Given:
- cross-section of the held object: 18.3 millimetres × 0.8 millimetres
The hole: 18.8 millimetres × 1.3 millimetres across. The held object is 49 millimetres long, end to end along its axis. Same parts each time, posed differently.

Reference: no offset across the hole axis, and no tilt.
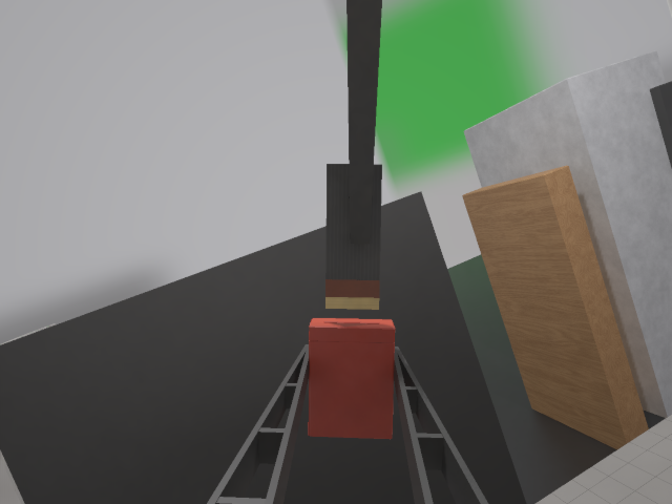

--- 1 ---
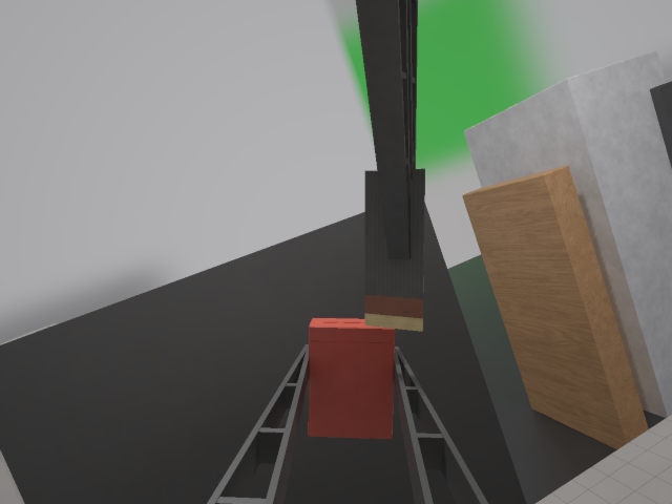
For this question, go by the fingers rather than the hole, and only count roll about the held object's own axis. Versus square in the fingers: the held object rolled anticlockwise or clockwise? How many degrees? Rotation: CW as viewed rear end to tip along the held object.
0°
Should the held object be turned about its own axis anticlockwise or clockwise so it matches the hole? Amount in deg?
19° anticlockwise
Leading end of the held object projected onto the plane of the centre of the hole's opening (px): (393, 333)
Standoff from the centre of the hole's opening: 0.17 cm

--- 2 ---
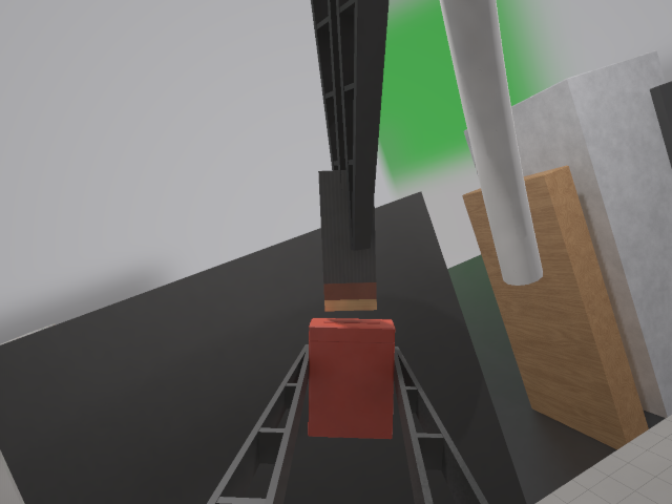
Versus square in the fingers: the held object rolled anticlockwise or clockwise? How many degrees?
30° clockwise
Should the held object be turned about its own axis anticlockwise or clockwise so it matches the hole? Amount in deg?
0°
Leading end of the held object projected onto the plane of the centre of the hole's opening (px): (350, 319)
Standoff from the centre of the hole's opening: 0.32 cm

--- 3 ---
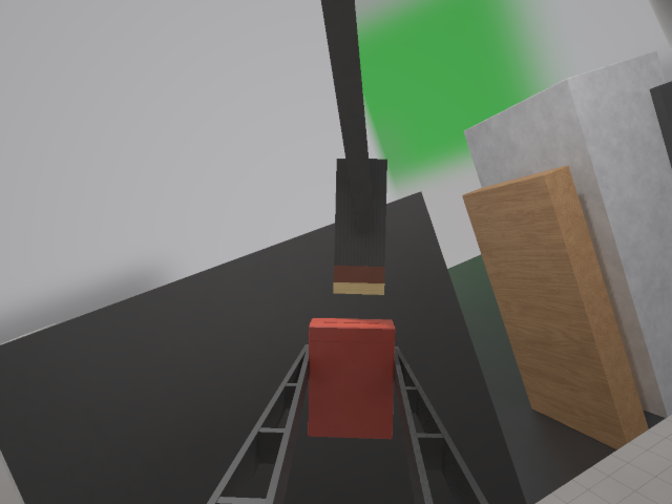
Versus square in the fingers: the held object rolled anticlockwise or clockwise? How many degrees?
2° clockwise
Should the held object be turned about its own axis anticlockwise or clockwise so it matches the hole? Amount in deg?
2° anticlockwise
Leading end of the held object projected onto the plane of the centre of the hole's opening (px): (358, 317)
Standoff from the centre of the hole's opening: 0.84 cm

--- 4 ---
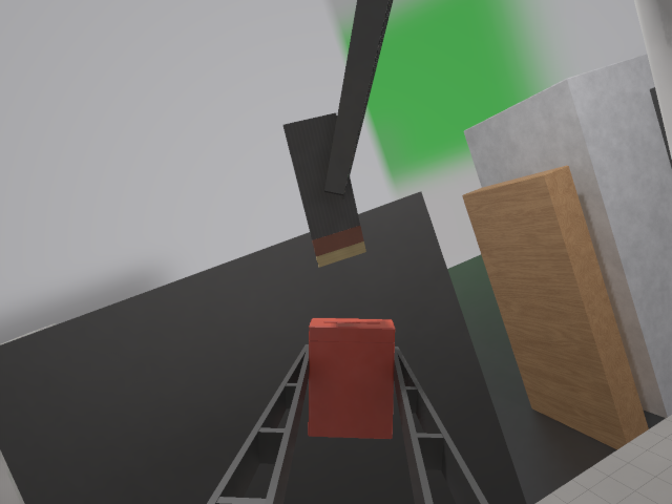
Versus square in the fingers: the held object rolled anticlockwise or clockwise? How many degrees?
17° anticlockwise
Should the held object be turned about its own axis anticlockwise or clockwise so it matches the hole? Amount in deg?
21° clockwise
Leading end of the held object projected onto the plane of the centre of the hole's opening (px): (341, 317)
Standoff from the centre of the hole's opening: 2.10 cm

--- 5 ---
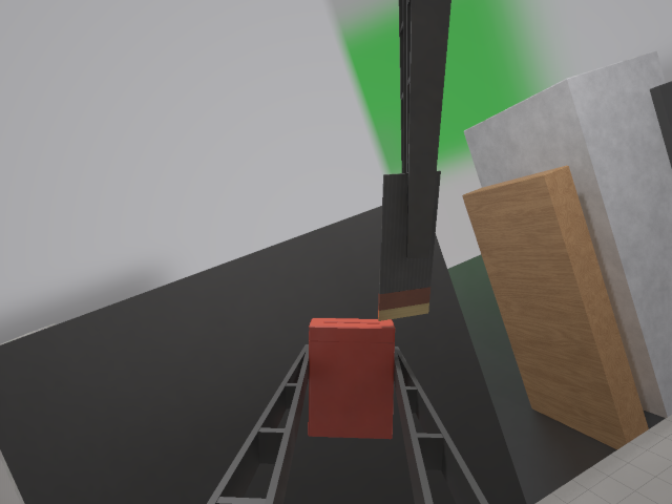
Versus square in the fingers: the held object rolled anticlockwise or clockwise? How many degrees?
19° anticlockwise
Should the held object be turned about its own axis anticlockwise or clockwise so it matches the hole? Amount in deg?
19° clockwise
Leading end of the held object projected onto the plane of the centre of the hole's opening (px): (403, 324)
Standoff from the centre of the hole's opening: 0.27 cm

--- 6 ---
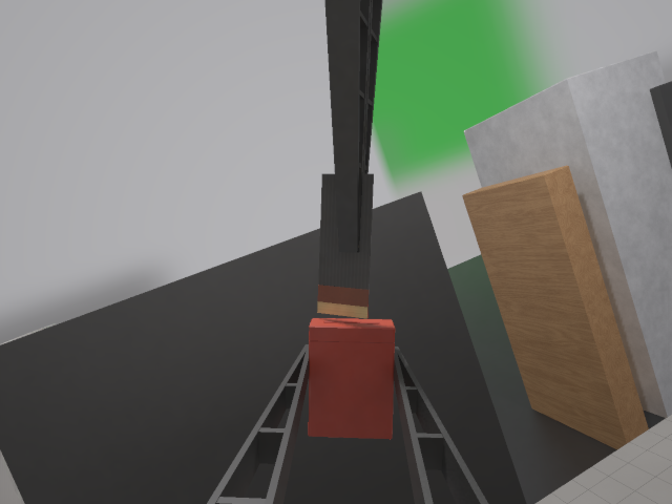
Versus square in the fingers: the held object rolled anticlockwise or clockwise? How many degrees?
0°
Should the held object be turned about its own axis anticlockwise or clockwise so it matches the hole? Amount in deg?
17° anticlockwise
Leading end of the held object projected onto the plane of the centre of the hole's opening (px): (342, 320)
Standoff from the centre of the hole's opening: 0.18 cm

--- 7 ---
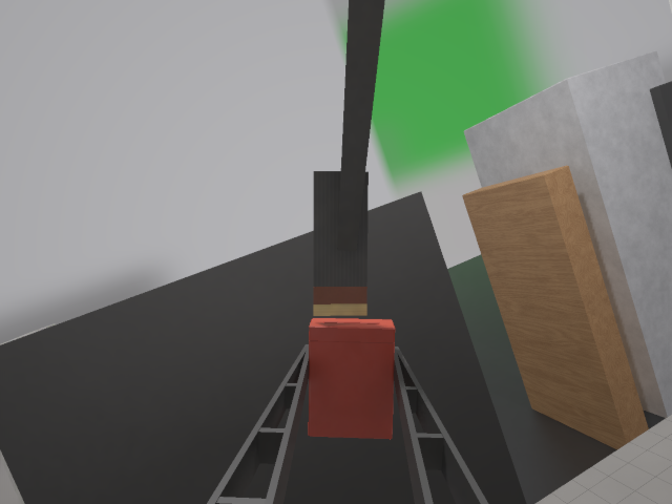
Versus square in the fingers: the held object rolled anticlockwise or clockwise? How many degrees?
6° anticlockwise
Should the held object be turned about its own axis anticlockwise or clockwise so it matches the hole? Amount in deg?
6° clockwise
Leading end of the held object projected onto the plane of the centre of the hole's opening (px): (340, 322)
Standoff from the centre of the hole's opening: 0.24 cm
